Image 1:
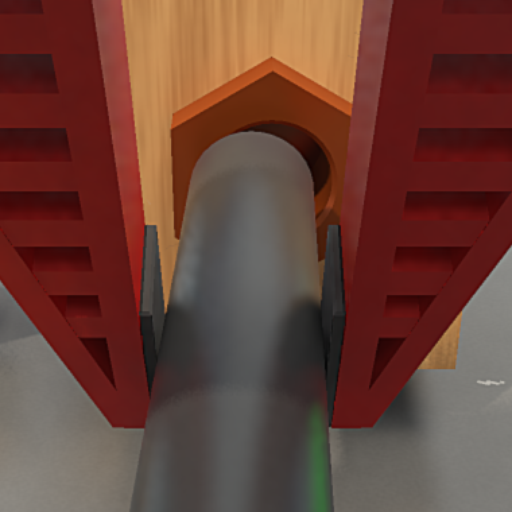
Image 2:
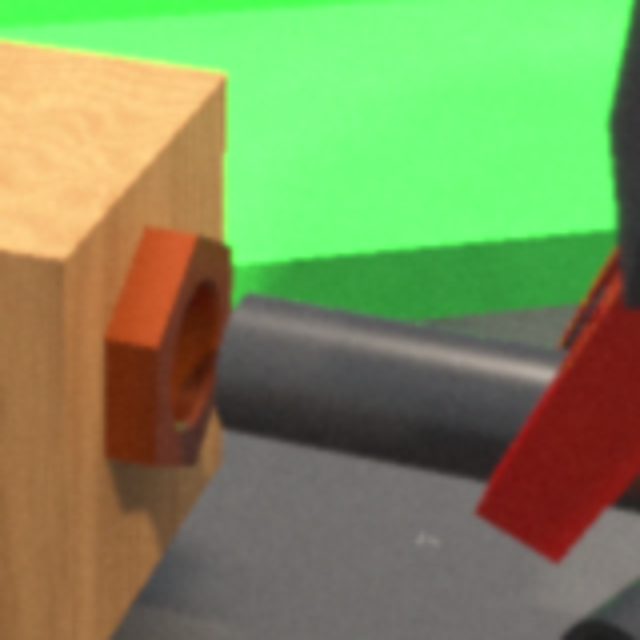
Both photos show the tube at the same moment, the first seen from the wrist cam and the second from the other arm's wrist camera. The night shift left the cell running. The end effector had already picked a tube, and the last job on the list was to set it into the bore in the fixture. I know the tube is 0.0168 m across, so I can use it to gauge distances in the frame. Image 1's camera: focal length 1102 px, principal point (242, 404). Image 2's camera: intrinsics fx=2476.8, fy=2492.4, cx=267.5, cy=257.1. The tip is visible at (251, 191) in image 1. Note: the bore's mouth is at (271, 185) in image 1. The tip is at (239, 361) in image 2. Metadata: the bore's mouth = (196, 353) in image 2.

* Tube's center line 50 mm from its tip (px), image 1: (239, 387)
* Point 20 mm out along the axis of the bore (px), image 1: (274, 245)
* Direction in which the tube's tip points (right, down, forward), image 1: [0.03, -0.54, 0.84]
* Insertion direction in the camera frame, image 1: [0.00, -0.54, 0.84]
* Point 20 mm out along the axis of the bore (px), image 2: (354, 381)
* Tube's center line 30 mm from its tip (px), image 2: (482, 408)
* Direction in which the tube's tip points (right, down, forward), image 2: [-0.94, -0.17, 0.29]
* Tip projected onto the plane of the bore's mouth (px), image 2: (188, 352)
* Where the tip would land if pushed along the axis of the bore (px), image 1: (251, 174)
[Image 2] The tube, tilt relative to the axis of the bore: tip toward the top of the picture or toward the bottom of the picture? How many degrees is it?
Up, 0.8°
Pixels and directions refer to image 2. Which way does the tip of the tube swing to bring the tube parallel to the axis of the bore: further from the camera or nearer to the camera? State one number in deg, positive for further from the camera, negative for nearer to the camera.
-1.5
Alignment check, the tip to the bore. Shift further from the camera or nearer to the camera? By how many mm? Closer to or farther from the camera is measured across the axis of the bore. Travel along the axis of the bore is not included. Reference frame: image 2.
Further, 3 mm
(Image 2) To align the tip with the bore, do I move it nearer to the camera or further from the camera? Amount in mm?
Further, 3 mm
